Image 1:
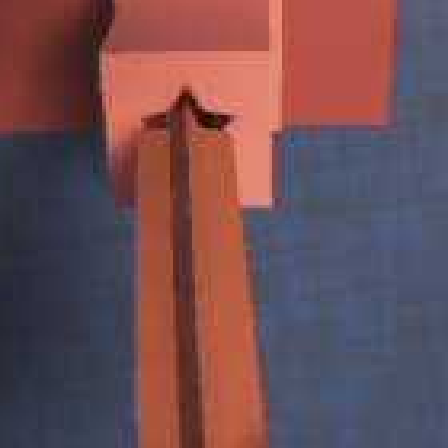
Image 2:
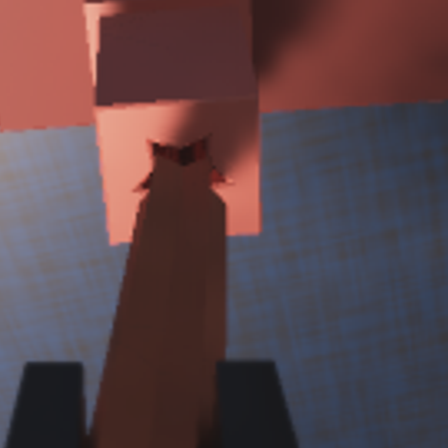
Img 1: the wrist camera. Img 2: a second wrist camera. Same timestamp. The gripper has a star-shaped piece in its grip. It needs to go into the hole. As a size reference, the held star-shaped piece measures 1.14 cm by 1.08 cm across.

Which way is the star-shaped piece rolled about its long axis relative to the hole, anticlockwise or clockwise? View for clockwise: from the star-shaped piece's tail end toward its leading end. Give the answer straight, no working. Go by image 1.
clockwise
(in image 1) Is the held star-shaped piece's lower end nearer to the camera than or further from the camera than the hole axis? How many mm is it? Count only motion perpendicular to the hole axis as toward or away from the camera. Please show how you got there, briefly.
Image 1: leading end at (184,145), hole at (186,133)
Image 2: leading end at (183,190), hole at (181,174)
Let g be the gap along the axis, d the offset away from image 1's camera, and s the offset to the right in image 1
s ≈ -0.1 mm
In image 1 it looks 1.5 mm out along the axis: 0.42 g + 0.91 d = 1.5
In image 2 it looks 2.1 mm out along the axis: 0.55 g - 0.82 d - 0.15 s = 2.1
Solving: g = 3.7 mm, d = -0.1 mm
Answer: 0.1 mm nearer
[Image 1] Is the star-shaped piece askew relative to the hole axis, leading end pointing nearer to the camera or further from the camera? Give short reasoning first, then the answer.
If it were straight, the star-shaped piece would be seen about 25° from end-on
It's seen about 37° from end-on
Its tail end leans 37 - 25 = 12° further from the camera, so its leading end points nearer to the camera
Answer: nearer
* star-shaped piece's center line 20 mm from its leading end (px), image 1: (189,258)
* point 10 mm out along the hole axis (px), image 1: (181,169)
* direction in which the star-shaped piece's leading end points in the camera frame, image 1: [-0.13, -0.76, 0.64]
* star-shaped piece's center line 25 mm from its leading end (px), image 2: (173,280)
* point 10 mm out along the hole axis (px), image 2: (185,218)
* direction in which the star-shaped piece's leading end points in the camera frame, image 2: [0.13, -0.36, 0.92]
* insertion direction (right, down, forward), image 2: [0.03, -0.54, 0.84]
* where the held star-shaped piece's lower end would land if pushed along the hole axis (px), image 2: (182,174)
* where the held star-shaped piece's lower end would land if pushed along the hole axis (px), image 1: (186,132)
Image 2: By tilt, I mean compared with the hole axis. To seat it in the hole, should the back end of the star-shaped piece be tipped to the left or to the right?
right
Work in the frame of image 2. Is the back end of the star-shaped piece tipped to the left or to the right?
left
